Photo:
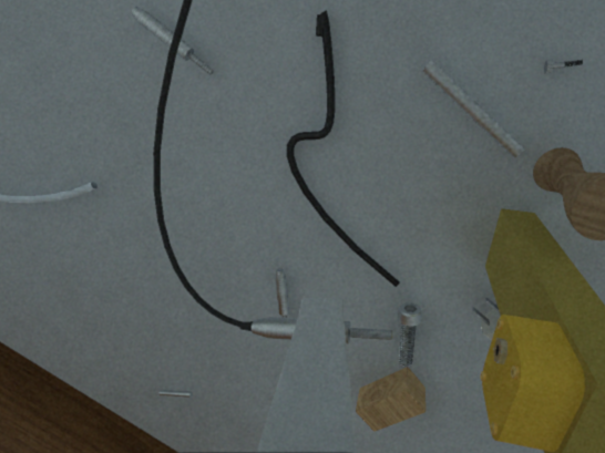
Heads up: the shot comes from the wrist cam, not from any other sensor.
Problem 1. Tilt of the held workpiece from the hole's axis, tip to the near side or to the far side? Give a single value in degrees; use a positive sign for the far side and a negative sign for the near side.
-3
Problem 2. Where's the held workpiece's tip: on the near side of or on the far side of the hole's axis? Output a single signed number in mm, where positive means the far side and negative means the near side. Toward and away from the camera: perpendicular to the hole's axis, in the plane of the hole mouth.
-0.4
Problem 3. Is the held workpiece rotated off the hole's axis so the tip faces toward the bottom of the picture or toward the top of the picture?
up
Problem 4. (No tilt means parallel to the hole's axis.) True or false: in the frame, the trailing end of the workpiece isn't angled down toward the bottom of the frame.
False
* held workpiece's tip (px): [392, 335]
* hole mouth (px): [497, 350]
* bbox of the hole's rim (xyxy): [495, 344, 499, 356]
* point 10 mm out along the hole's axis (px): [471, 345]
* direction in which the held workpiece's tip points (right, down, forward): [0.99, 0.03, -0.16]
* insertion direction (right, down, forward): [0.98, 0.14, -0.14]
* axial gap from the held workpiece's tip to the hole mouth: 41.4 mm
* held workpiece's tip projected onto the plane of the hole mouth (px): [497, 353]
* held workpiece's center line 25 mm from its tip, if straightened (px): [333, 324]
